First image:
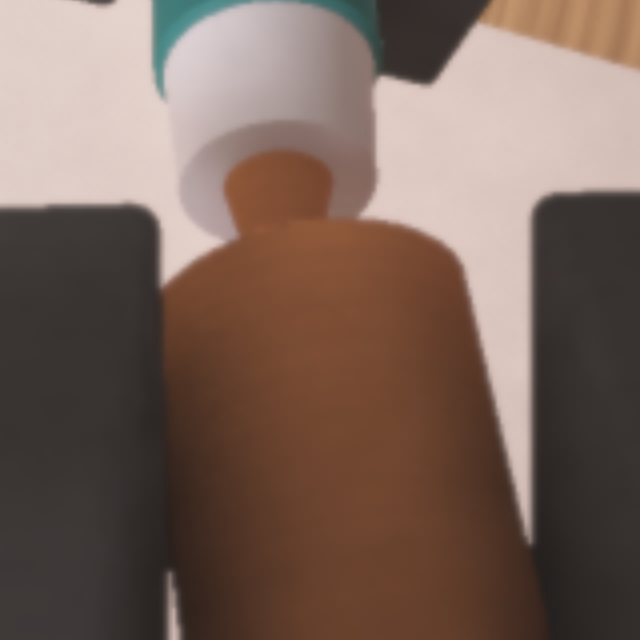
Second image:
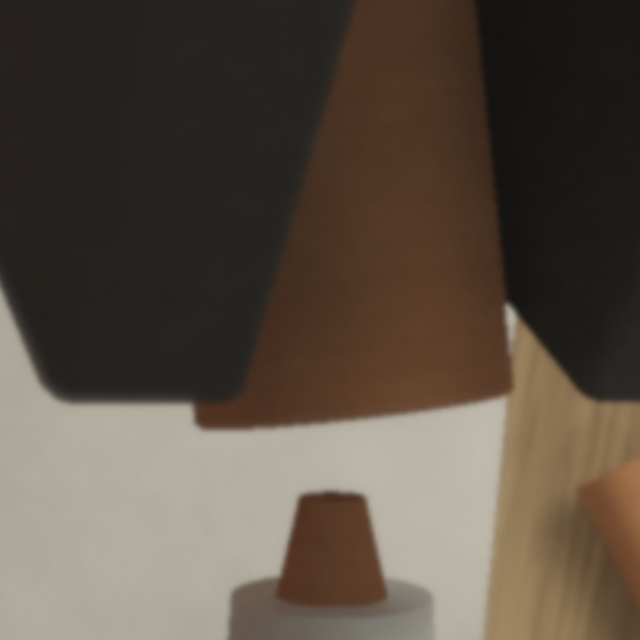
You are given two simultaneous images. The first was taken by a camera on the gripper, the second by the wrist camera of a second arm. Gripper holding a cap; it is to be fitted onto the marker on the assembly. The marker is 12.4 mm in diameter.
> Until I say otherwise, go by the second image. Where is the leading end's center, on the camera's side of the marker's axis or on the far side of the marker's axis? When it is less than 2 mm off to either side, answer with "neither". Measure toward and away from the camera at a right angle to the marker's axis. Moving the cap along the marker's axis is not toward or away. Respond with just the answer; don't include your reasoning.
camera's side

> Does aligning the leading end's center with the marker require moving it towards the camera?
no

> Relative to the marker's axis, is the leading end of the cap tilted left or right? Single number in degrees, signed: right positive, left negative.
+7

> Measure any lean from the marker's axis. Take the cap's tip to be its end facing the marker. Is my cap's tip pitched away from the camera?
No.

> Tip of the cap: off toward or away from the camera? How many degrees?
Toward, 3°
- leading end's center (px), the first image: (305, 304)
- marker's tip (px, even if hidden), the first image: (284, 267)
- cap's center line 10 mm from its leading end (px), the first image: (338, 492)
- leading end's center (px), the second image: (353, 411)
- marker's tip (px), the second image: (332, 496)
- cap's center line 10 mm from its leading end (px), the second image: (332, 218)
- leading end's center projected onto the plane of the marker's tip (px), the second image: (353, 508)
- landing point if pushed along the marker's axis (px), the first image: (298, 222)

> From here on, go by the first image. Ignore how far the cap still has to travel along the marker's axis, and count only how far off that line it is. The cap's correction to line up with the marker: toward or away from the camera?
Away
